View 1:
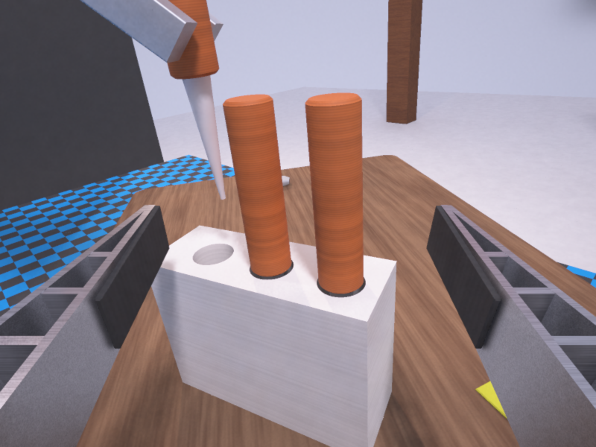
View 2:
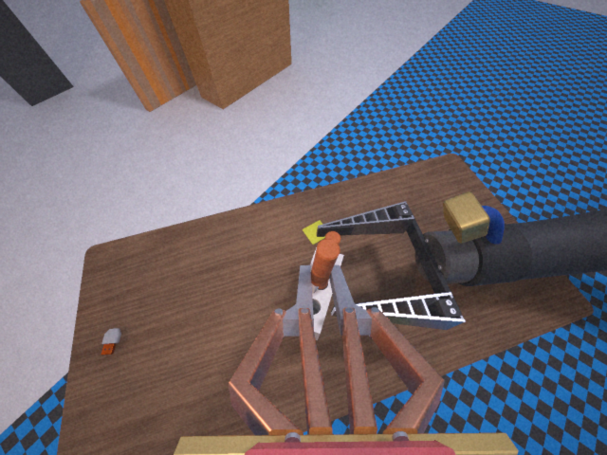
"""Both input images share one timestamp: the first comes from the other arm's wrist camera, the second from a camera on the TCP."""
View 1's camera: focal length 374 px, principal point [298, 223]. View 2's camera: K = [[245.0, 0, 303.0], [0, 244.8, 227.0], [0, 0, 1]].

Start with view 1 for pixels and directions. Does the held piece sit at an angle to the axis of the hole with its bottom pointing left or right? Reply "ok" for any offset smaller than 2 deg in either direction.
ok
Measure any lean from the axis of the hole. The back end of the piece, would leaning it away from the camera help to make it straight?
Yes
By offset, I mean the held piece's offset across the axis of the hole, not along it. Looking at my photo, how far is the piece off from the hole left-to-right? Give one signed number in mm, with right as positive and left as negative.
+7.9 mm
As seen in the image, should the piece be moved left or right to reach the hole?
Left
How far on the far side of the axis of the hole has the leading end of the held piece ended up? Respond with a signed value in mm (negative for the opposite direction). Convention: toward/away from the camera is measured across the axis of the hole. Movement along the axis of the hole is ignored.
-3.7
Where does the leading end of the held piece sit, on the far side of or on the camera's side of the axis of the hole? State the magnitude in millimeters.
Camera's side, 3.7 mm
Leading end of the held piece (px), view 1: [223, 198]
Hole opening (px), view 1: [213, 253]
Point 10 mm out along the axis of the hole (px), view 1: [208, 231]
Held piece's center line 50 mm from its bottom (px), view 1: [190, 50]
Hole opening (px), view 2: [313, 306]
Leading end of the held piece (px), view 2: [313, 292]
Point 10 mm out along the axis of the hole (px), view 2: [313, 304]
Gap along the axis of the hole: 24.1 mm
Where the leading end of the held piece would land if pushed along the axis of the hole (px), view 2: [313, 298]
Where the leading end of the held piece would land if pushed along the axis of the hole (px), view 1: [233, 254]
